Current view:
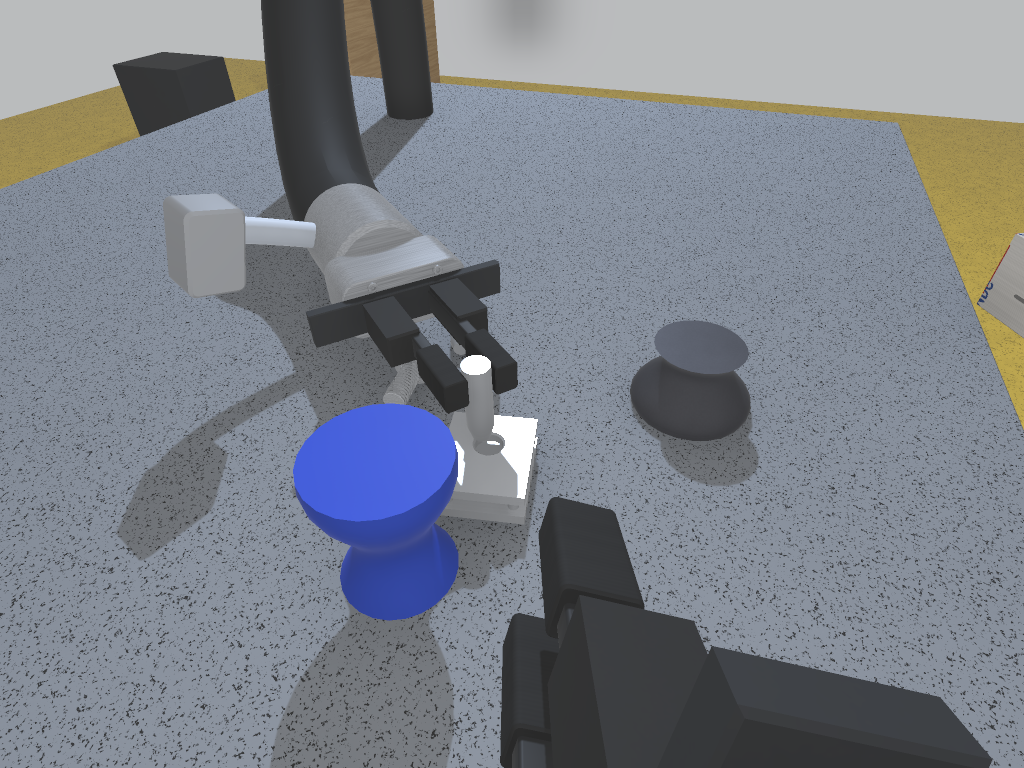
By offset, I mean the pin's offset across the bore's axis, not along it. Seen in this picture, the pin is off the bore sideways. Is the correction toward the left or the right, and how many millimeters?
Toward the right, 3.1 mm
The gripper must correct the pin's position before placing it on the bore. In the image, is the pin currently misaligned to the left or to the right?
To the left
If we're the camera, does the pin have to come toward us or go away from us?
toward us
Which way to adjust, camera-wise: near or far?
Near.
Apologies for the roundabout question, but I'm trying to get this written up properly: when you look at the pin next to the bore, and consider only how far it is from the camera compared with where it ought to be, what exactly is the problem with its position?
It's too far from the camera
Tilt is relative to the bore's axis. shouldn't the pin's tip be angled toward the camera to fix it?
yes
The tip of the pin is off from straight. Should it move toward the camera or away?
toward
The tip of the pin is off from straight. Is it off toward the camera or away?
away
